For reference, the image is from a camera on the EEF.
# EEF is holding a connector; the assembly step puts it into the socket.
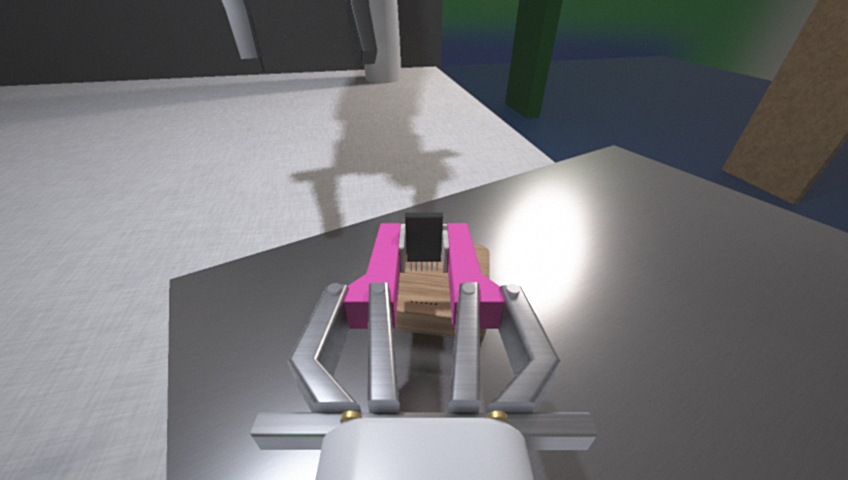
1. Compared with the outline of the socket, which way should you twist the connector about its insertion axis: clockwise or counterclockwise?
Twist it clockwise.

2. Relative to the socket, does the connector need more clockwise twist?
Yes.

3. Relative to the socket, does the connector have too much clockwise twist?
No.

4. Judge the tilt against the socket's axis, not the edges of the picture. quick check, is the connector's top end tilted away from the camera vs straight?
no

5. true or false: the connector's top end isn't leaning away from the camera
true

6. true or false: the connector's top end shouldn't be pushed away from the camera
false
